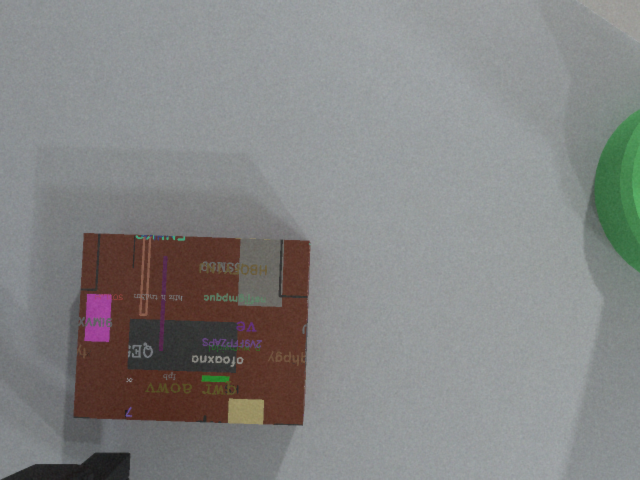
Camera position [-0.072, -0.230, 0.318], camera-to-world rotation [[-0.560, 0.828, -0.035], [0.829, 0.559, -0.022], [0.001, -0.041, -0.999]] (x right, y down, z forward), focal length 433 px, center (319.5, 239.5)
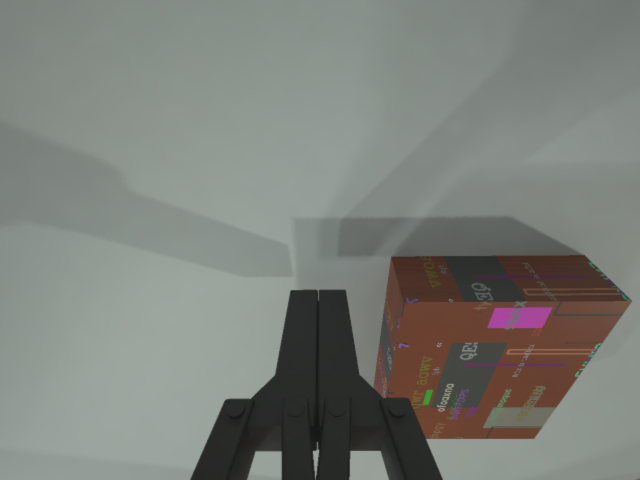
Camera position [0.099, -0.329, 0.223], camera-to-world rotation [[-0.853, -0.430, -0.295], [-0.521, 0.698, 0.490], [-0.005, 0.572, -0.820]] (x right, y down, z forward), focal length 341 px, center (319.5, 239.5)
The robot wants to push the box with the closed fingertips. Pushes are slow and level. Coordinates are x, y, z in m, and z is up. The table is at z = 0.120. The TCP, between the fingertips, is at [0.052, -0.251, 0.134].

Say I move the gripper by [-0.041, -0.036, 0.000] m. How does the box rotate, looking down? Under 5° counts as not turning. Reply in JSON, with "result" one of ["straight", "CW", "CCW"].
{"result": "CW"}
